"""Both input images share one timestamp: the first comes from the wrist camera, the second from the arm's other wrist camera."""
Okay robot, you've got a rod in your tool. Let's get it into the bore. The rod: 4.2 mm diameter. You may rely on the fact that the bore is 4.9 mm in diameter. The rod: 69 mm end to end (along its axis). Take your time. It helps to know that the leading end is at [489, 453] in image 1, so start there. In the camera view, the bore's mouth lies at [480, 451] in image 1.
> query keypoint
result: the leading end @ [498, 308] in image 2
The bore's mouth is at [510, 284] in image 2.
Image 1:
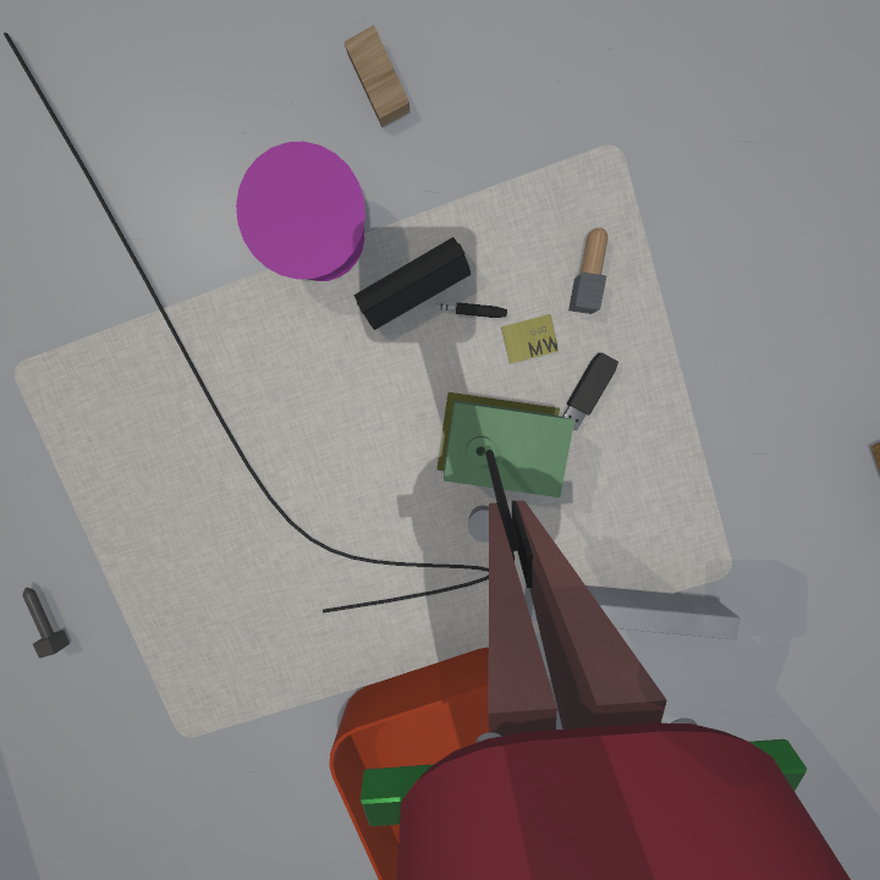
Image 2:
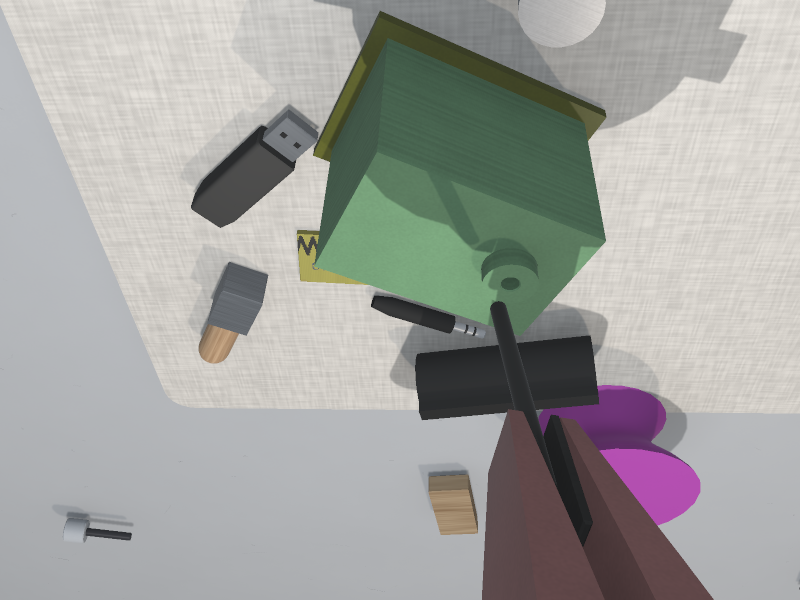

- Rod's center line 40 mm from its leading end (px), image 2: [521, 397]
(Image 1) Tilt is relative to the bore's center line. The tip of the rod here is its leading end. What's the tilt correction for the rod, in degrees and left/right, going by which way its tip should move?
2° right
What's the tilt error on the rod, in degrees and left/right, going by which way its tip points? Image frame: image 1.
2° left
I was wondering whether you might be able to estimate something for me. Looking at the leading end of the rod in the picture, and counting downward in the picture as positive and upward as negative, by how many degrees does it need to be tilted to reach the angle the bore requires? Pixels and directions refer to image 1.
+20°
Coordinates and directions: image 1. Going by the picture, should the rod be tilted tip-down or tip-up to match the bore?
tip-down
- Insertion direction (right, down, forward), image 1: [0.02, -0.13, 0.99]
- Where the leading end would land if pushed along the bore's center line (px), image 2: [496, 282]
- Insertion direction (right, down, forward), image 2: [0.04, -0.74, 0.67]
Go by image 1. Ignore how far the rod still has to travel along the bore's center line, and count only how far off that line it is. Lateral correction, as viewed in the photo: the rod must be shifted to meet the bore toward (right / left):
Left
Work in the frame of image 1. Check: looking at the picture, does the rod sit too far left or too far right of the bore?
Too far right
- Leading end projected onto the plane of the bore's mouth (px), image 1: [487, 450]
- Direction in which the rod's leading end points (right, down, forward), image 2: [-0.02, -0.47, 0.88]
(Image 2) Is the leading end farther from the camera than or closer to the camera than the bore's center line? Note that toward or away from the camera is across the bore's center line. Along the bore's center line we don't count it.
Closer
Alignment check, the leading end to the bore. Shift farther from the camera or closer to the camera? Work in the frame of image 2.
Farther
